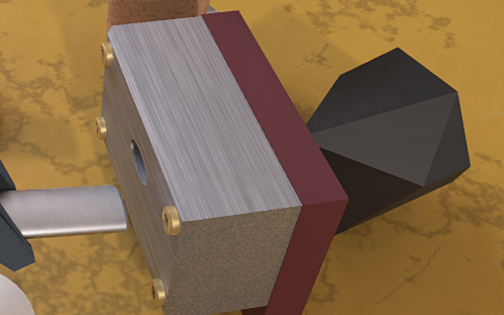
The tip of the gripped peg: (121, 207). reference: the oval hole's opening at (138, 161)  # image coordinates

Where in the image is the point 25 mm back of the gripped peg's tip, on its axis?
(25, 214)

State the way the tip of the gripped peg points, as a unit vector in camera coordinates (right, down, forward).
[0.97, -0.07, 0.23]

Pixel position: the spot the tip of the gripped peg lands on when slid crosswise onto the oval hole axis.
(113, 165)

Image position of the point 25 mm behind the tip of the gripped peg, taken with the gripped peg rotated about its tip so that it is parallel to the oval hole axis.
(24, 221)

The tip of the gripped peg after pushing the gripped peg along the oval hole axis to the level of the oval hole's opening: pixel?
(147, 204)

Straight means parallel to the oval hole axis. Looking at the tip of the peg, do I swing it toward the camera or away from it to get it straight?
Toward

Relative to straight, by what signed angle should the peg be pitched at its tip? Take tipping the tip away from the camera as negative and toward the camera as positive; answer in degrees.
+5°

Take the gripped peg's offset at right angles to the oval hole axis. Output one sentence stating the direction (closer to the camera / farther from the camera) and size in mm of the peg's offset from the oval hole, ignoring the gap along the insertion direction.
The peg is 3 mm closer to the camera.

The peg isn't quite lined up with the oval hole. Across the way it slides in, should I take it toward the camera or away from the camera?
away

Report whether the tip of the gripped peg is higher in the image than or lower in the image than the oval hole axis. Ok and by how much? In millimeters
Lower, 11 mm

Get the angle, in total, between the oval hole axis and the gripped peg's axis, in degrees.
7°
